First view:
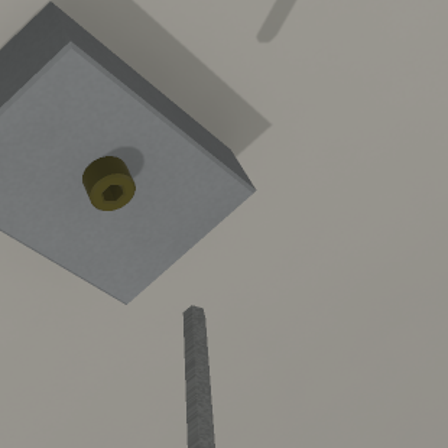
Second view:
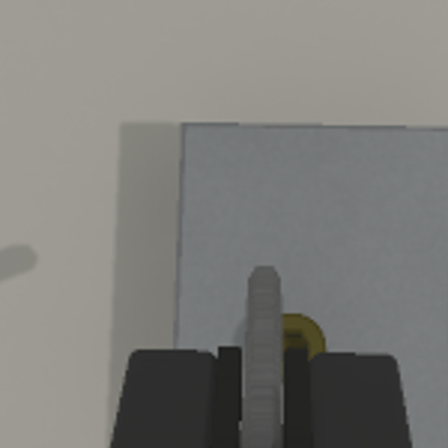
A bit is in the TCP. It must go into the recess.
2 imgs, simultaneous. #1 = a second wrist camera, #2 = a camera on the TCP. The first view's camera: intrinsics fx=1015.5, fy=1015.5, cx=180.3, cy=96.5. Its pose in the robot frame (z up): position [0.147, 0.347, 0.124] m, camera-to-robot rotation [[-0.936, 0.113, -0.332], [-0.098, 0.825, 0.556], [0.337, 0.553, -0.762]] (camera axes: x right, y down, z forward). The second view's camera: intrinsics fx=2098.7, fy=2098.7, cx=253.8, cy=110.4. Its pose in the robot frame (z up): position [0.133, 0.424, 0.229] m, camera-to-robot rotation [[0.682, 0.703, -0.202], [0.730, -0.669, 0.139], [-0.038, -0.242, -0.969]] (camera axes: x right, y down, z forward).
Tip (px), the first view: (194,314)
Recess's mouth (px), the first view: (113,194)
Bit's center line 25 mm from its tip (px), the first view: (200,436)
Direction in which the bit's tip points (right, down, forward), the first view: [-0.01, -0.30, 0.95]
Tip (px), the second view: (264,279)
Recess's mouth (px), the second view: (292,346)
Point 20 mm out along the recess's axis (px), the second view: (287,317)
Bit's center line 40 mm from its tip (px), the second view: (261,438)
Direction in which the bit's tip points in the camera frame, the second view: [0.01, -0.21, 0.98]
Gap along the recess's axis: 24.7 mm
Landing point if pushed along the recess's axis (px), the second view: (272,319)
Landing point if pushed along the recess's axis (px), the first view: (135,193)

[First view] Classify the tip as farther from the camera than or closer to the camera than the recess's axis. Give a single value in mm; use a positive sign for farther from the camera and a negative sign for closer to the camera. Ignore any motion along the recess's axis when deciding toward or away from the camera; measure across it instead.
1.7

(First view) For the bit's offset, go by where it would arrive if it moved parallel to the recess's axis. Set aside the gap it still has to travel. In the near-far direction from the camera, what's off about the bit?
It's too far from the camera.

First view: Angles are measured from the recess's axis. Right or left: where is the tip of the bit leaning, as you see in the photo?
right

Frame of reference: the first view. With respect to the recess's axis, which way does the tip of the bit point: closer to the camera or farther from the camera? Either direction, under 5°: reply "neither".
Farther

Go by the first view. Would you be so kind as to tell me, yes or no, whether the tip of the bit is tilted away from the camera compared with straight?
Yes
